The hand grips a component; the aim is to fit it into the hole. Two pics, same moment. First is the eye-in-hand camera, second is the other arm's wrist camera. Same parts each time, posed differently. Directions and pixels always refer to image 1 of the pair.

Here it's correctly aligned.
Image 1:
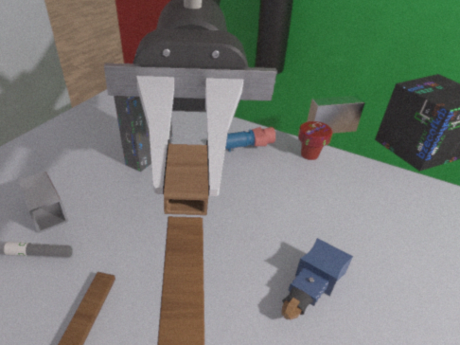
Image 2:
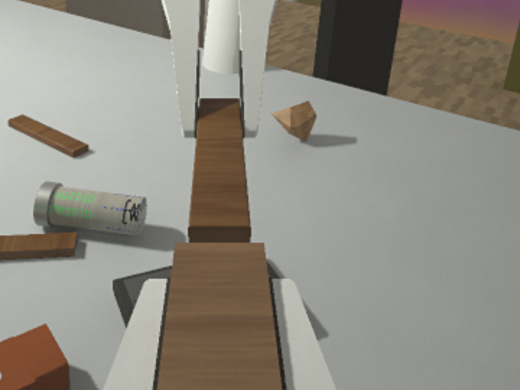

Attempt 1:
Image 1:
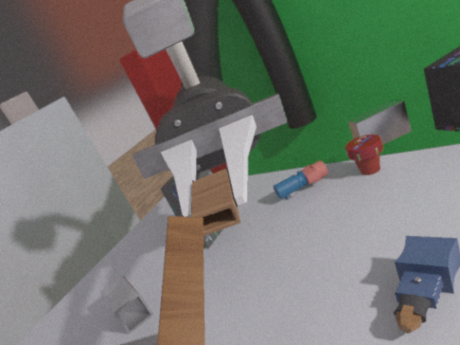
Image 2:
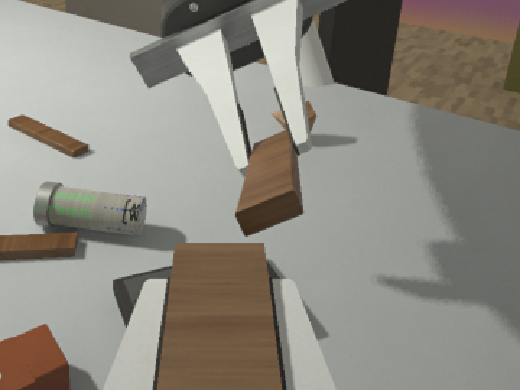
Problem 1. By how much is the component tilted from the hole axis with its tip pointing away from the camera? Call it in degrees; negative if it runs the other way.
-16
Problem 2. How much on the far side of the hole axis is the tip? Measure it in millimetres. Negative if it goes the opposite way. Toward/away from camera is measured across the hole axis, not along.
-4
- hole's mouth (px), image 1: (216, 220)
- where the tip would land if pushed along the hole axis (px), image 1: (185, 214)

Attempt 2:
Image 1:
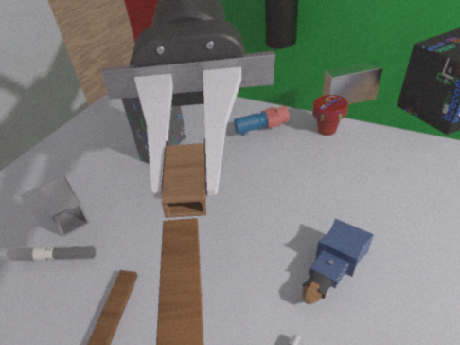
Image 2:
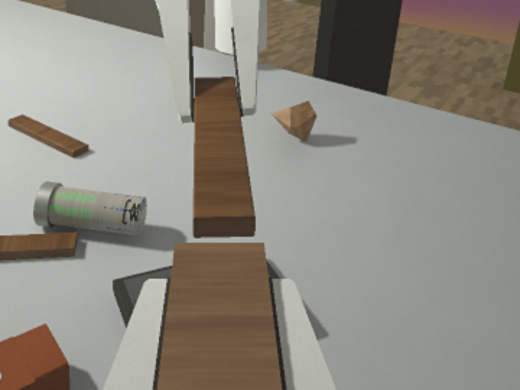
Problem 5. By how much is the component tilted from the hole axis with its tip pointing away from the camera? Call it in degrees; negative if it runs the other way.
+5
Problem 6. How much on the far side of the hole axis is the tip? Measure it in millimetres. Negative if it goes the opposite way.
-2
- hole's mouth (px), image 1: (184, 208)
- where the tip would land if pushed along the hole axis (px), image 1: (181, 206)
